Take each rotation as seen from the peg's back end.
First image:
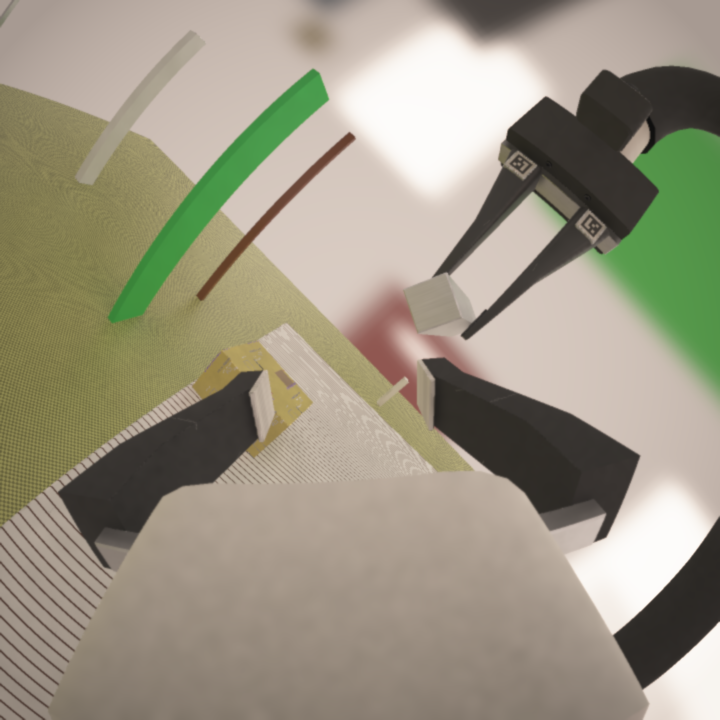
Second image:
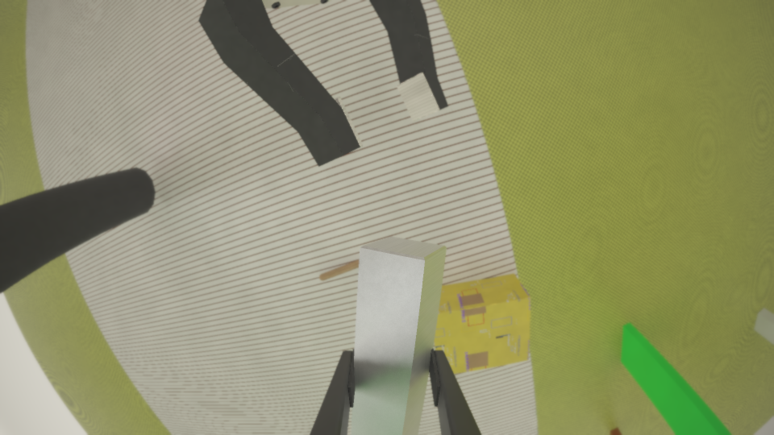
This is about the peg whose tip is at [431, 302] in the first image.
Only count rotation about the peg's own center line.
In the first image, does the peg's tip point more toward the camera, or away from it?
Toward
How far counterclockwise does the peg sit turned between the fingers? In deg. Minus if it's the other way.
27
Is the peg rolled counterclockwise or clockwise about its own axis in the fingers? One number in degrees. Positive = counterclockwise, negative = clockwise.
27
